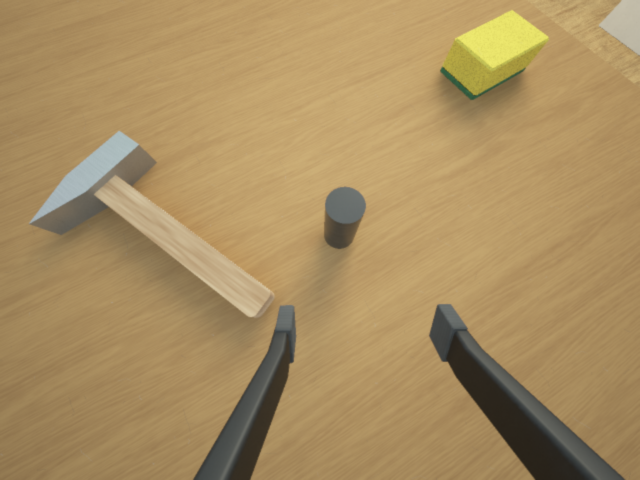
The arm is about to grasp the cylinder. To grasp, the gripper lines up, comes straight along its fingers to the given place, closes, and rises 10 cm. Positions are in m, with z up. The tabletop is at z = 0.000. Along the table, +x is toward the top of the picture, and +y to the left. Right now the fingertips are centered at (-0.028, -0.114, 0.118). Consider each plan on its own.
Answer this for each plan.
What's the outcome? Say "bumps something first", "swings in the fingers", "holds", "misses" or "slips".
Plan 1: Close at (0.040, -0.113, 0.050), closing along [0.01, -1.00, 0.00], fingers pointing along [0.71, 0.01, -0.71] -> slips
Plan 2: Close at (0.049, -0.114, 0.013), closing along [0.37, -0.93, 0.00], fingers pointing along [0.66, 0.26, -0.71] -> holds
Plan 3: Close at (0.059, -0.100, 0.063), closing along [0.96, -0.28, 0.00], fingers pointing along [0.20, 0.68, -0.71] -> holds
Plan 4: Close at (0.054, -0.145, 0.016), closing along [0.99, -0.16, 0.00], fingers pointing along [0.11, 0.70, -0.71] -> misses
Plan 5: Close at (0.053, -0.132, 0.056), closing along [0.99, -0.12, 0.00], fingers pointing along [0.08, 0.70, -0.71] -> slips
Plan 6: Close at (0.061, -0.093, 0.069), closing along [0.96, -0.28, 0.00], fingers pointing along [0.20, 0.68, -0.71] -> slips
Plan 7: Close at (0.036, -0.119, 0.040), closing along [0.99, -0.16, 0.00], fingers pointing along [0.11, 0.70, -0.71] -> bumps something first
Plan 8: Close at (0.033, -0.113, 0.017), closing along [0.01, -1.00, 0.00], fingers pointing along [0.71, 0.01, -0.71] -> misses
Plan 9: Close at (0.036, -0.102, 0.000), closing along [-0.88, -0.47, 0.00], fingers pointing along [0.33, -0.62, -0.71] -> bumps something first
